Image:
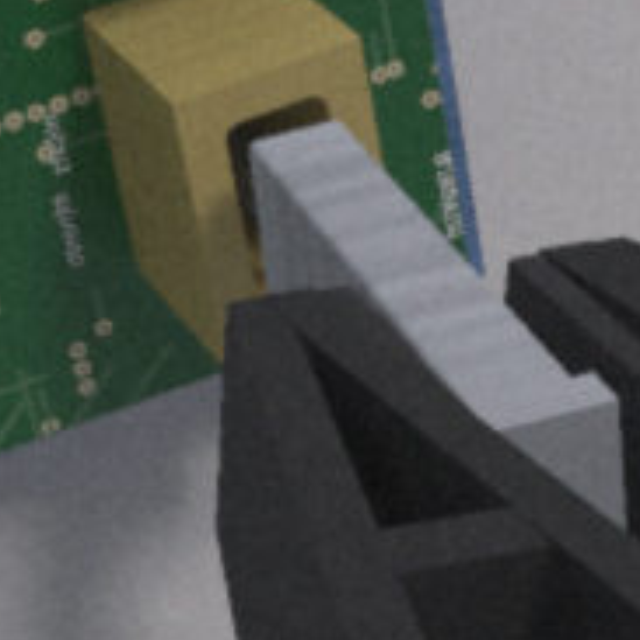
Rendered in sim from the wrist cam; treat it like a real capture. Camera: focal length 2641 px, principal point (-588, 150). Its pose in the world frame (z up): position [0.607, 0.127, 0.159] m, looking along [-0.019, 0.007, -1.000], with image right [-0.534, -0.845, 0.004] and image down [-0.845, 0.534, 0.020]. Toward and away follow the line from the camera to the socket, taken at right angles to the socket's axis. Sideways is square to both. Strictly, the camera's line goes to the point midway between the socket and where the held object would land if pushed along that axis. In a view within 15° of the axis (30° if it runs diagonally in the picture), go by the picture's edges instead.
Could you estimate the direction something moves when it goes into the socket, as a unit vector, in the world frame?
[0.41, -0.09, -0.91]
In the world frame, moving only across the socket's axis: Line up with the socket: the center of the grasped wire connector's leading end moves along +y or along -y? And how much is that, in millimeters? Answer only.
0.5 mm -y
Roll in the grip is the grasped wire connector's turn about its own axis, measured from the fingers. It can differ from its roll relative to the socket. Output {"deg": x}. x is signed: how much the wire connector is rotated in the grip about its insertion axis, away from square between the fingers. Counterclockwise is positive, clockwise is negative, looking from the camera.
{"deg": 9.0}
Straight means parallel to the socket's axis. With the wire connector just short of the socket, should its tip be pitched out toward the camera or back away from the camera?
Out toward the camera
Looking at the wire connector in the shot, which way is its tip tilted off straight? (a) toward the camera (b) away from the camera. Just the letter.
b
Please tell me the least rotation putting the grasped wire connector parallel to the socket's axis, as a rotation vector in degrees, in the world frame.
[4, -1, 2]
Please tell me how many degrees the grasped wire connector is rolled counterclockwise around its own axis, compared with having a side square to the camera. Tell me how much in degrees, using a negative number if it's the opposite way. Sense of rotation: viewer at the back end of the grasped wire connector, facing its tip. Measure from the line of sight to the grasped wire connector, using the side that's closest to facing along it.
-26.1
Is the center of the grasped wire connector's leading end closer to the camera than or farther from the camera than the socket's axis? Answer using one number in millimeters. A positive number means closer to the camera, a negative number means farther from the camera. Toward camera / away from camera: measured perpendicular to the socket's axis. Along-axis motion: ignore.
+1.2
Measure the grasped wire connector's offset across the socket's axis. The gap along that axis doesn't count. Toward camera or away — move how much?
1.2 mm away from the camera.
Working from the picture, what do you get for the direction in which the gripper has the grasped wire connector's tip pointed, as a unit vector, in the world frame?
[0.39, -0.17, -0.90]
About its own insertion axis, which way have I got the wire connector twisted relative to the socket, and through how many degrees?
Clockwise, through 3.4 degrees.
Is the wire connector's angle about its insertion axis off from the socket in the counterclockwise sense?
No.
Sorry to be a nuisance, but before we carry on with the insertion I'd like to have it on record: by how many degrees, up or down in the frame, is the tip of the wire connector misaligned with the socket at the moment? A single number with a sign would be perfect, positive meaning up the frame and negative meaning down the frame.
+4.0°
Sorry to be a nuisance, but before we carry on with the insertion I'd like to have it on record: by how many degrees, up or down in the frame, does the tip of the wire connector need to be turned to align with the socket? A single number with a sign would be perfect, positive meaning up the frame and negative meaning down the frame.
-4.0°
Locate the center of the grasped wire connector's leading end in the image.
(304, 226)
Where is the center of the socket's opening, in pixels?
(293, 210)
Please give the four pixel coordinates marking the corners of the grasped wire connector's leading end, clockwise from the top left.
(246, 140), (339, 115), (361, 309), (271, 332)
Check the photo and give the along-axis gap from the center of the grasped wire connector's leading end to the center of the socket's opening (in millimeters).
3.1
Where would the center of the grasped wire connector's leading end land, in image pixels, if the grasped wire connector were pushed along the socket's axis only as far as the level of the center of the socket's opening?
(276, 198)
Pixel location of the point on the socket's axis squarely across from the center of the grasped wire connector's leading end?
(322, 238)
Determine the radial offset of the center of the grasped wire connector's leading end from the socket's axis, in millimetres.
1.2
